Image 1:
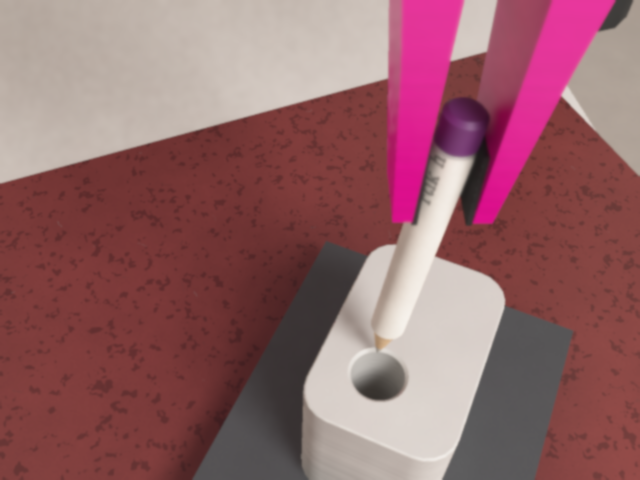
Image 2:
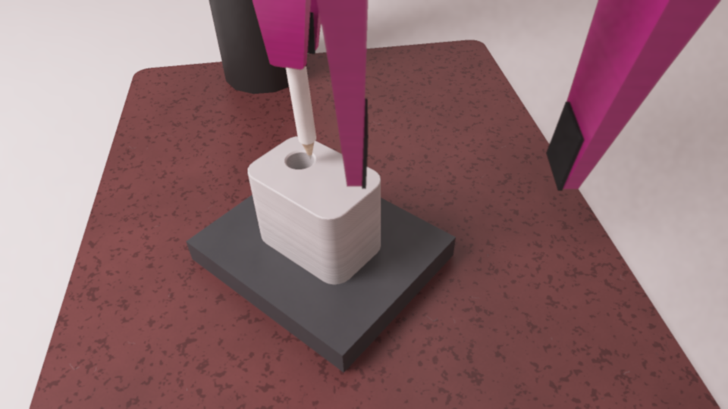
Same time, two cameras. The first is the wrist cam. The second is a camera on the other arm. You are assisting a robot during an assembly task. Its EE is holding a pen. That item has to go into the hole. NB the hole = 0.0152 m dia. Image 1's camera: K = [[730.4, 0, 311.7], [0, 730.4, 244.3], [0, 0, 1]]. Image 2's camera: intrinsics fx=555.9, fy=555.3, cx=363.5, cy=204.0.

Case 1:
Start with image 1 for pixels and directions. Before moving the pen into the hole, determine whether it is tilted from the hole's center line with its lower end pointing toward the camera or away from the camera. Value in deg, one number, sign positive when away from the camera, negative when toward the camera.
-1

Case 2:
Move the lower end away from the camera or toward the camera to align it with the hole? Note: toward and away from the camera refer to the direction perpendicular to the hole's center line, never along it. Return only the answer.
toward

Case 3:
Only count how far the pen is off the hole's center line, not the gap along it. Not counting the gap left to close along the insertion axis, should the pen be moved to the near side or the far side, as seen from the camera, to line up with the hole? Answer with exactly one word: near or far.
near

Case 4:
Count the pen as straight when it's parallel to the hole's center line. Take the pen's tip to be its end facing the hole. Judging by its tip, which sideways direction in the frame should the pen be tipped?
Right

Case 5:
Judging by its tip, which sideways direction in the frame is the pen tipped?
Left
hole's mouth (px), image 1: [378, 374]
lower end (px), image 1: [377, 351]
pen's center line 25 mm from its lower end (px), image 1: [396, 301]
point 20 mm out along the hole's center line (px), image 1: [385, 336]
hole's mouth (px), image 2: [300, 159]
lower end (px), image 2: [310, 158]
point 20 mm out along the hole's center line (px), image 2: [296, 128]
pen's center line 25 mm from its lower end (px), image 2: [304, 122]
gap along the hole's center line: 2 mm
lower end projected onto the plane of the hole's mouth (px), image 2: [310, 161]
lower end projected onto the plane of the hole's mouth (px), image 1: [377, 354]

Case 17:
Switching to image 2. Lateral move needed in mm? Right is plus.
-6 mm

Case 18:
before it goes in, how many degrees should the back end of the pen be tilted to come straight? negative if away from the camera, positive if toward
-5°
